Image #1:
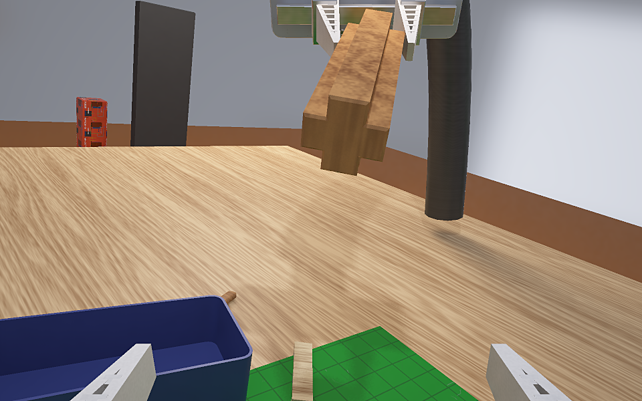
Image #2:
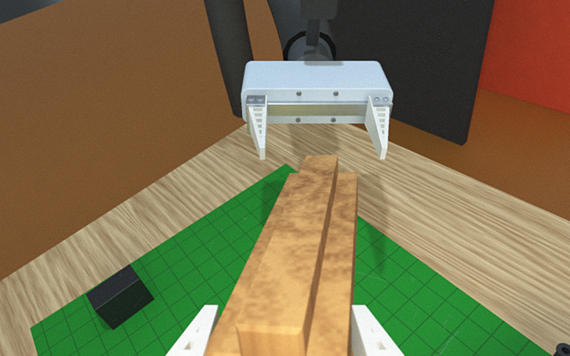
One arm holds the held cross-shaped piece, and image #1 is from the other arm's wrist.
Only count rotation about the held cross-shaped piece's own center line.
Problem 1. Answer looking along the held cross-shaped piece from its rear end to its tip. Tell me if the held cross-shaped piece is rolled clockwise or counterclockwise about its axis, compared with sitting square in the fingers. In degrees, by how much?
5° counterclockwise
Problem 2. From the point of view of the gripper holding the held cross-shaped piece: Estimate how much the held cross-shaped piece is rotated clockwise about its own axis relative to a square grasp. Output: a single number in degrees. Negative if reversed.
-5
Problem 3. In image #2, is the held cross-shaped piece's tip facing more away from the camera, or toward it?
away
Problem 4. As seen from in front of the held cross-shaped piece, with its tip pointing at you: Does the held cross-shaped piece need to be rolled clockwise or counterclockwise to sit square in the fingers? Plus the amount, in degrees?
5° counterclockwise
